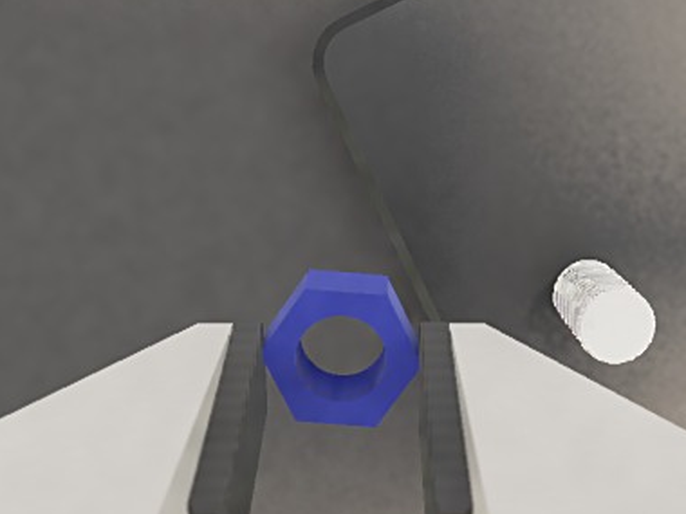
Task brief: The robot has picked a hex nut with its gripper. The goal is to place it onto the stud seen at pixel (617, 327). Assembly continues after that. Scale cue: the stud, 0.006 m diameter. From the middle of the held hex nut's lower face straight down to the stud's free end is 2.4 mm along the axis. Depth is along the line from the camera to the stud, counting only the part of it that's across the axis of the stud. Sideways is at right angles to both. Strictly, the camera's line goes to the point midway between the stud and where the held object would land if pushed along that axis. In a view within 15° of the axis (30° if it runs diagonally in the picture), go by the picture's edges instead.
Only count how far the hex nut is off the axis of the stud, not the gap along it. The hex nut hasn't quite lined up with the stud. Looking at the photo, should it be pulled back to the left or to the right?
It should be pulled back to the right.
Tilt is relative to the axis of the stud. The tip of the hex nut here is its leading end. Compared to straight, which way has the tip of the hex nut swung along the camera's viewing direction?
Toward the camera
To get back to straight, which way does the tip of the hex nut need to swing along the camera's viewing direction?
Away from the camera
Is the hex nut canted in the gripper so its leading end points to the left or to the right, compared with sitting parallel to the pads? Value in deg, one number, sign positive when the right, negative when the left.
0.0
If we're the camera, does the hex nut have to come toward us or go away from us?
away from us
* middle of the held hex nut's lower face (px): (343, 334)
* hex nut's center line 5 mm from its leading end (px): (341, 358)
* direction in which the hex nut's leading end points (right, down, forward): [0.00, -0.28, 0.96]
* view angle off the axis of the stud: 19.6 deg
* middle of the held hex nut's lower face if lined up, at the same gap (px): (624, 335)
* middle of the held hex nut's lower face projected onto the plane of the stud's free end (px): (343, 326)
